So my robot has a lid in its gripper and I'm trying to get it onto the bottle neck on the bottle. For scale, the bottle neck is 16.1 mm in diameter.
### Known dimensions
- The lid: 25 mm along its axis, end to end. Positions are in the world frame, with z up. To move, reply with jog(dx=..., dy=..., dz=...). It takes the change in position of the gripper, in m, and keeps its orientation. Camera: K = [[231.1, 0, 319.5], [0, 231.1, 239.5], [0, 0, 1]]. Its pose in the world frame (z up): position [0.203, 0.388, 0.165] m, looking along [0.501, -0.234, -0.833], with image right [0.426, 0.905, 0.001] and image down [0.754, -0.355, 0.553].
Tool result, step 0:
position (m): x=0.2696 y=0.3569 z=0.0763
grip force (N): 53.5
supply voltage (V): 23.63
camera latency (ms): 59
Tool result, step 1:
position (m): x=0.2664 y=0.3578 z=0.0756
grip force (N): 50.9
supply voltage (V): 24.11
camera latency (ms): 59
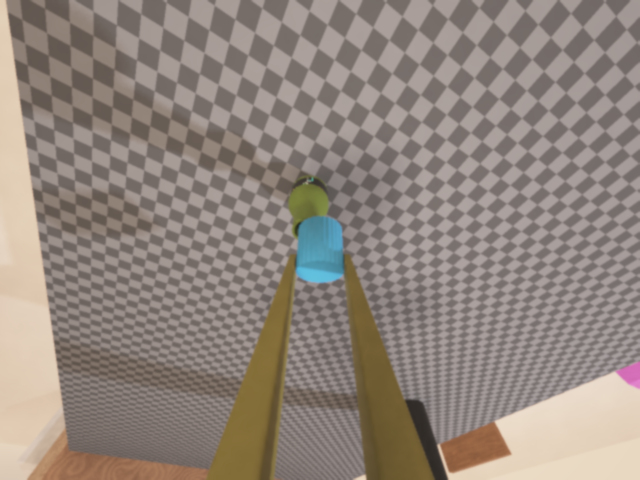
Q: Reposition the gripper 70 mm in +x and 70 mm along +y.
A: jog(dx=0.0700, dy=0.0700, dz=0.0000)

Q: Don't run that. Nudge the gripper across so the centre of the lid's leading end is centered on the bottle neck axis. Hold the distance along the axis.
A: jog(dx=0.0003, dy=-0.0089, dz=0.0000)
